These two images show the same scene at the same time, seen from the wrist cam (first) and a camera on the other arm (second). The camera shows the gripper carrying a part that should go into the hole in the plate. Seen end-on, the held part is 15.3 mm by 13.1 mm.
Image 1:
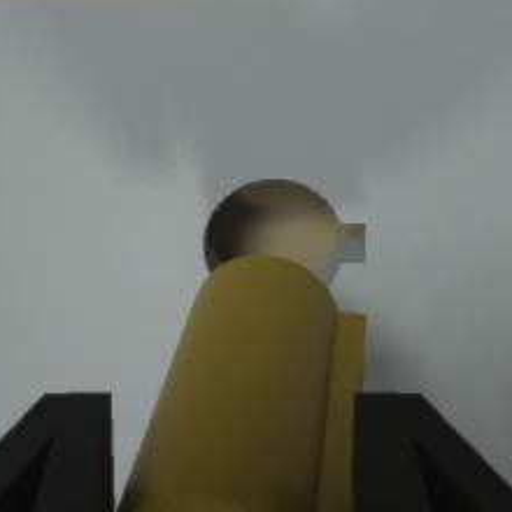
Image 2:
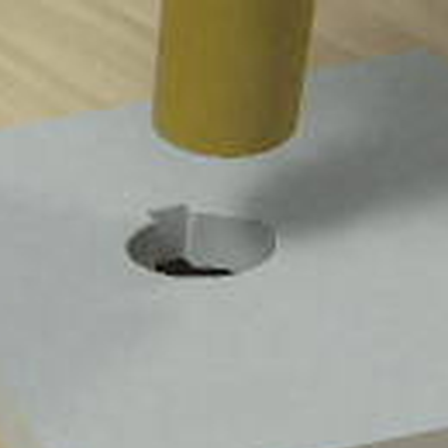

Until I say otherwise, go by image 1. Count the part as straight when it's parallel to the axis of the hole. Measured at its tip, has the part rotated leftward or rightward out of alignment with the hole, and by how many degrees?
Rightward, 8.7°
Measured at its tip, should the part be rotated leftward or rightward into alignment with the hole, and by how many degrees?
Leftward, 8.7°
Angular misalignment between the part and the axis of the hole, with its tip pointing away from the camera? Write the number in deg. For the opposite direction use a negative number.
-0.2
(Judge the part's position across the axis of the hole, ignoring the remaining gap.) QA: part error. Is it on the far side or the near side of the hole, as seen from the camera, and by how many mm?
Far side, 1.1 mm
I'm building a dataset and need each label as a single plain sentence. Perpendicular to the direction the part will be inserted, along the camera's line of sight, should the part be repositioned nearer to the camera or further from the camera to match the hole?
It should be repositioned nearer to the camera.
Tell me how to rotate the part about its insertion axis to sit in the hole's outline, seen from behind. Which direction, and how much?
Counterclockwise, 1.6 degrees
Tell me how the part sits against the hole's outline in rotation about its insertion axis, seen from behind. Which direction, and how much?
Clockwise, 1.6 degrees
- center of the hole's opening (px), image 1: (274, 246)
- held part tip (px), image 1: (265, 324)
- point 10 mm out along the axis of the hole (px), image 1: (278, 297)
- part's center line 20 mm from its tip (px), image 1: (230, 476)
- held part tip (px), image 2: (223, 118)
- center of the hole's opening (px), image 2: (201, 243)
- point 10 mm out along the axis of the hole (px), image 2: (205, 142)
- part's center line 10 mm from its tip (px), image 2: (236, 14)
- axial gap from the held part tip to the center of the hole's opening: 12.5 mm
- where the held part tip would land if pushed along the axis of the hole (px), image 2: (218, 246)
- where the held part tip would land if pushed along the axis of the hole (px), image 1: (262, 258)
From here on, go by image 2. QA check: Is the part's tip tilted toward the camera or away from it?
The tip is tilted 7.8° away from the camera.
